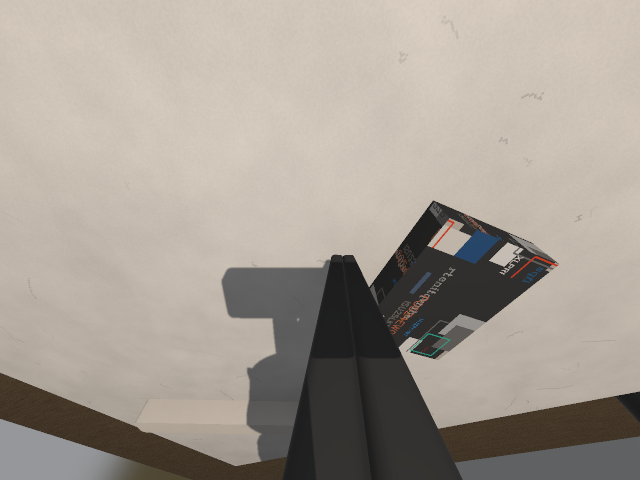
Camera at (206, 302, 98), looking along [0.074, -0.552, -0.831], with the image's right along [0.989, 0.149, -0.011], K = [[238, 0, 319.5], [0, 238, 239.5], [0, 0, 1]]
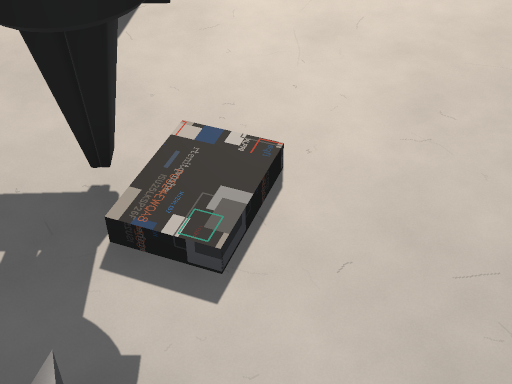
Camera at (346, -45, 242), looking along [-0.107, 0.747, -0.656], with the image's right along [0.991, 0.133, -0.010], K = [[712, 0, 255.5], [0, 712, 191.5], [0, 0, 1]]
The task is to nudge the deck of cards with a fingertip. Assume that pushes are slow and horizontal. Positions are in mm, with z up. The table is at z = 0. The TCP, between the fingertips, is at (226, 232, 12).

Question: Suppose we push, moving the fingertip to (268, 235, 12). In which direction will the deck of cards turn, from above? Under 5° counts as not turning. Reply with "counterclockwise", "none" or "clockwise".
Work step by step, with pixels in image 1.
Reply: The push goes from (341, 266) to (430, 272).
In image 1, it goes mostly right.
The center of mass is at (436, 293). Projected to the push's height, it's at (439, 299).
The push's line passes above the center of mass.
Pushing right, above the center of mass, turns it clockwise.
Answer: clockwise

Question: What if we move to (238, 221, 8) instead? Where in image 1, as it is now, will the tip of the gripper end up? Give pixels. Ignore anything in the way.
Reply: (359, 280)

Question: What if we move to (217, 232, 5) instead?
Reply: (324, 254)

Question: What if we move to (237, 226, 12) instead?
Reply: (362, 279)

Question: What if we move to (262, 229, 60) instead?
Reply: (461, 384)
